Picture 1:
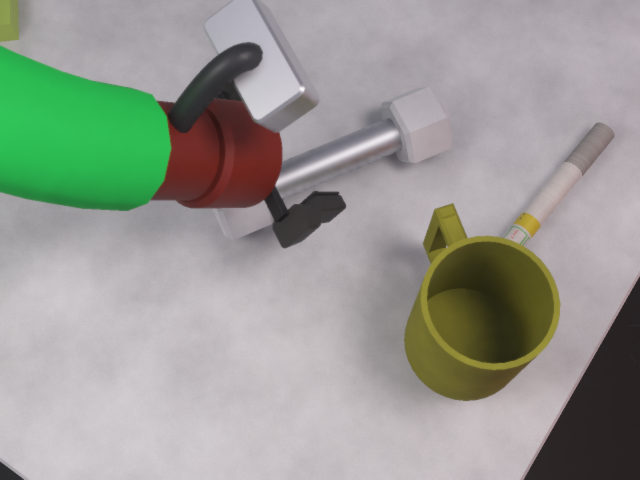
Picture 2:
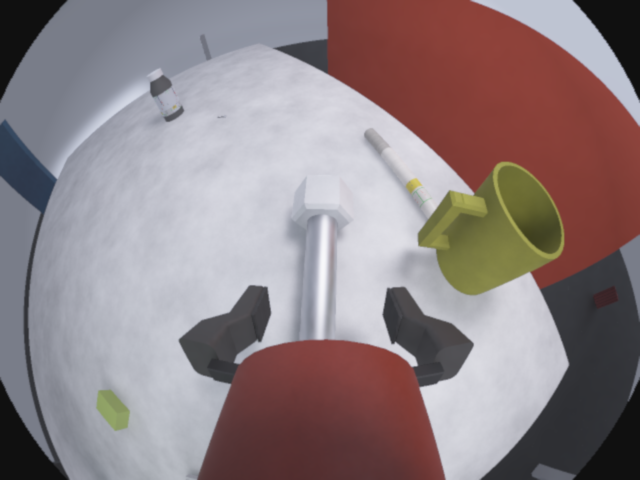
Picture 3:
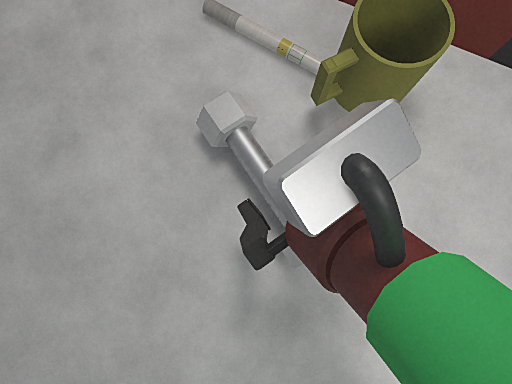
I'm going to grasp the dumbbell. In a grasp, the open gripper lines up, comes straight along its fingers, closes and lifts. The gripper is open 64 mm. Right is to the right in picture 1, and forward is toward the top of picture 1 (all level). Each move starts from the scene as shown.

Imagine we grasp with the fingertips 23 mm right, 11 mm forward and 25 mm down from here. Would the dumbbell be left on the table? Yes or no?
No

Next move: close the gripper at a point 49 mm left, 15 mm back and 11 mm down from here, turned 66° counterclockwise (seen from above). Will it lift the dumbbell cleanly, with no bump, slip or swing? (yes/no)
no

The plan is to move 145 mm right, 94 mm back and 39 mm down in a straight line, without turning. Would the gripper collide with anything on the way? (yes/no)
yes

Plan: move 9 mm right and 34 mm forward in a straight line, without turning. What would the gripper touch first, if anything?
Nothing

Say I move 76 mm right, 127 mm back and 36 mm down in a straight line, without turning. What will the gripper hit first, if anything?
The mug

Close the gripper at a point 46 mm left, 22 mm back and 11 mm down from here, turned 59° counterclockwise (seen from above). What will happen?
It slips out of the fingers as they lift.

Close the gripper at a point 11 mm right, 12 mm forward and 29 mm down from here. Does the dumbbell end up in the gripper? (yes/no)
yes
